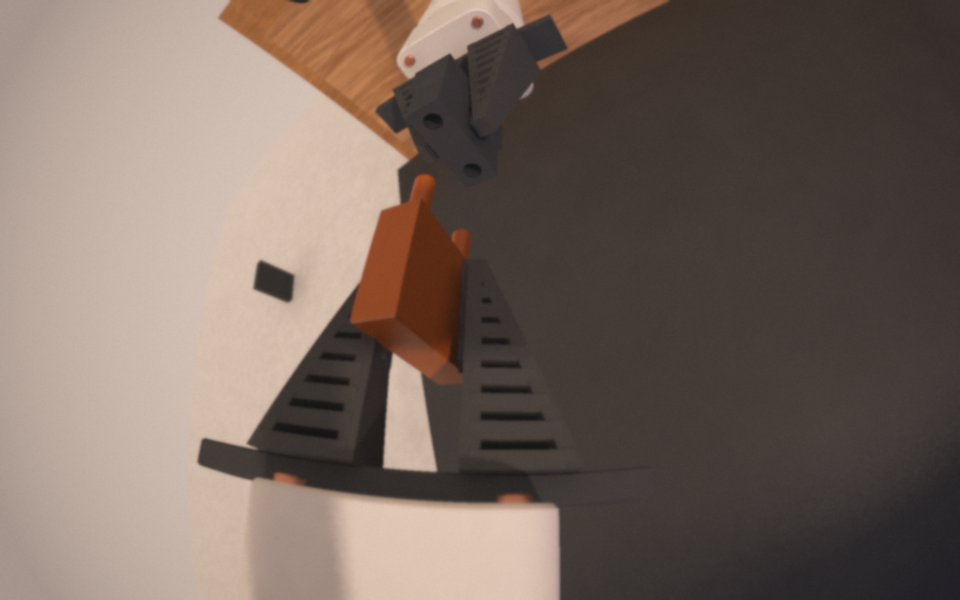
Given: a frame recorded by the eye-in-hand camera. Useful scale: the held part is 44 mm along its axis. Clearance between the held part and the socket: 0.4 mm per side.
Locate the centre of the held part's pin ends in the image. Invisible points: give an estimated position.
(445, 209)
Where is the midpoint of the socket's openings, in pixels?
(453, 147)
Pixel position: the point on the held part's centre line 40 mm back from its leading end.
(423, 340)
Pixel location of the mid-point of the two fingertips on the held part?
(432, 266)
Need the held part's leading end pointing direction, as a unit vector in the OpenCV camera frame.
[0.07, -0.86, 0.51]
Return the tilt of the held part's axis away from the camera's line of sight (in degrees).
46°
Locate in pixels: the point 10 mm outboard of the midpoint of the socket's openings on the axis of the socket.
(450, 166)
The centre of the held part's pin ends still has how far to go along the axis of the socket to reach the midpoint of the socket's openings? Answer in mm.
25 mm
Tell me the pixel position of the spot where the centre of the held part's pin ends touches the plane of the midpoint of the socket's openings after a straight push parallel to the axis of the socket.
(452, 156)
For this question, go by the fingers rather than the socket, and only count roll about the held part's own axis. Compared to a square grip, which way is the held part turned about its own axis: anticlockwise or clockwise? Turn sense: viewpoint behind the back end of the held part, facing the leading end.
Anticlockwise
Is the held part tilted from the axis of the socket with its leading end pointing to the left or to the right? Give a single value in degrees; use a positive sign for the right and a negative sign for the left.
2
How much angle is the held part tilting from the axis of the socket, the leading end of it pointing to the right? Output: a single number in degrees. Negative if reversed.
2
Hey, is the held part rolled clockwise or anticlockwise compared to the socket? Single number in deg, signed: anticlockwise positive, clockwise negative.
-8
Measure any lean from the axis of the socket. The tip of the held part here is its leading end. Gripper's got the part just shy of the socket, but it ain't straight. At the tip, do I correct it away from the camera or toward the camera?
Away
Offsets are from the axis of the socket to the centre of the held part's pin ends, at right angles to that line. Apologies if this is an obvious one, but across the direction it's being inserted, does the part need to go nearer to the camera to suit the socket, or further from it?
nearer
